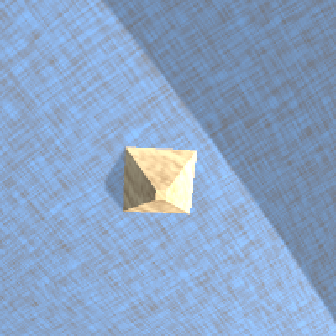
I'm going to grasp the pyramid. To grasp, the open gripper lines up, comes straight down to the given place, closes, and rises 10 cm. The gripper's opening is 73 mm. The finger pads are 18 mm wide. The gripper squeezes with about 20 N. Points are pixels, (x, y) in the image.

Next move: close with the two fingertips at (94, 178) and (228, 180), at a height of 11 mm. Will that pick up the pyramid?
No.
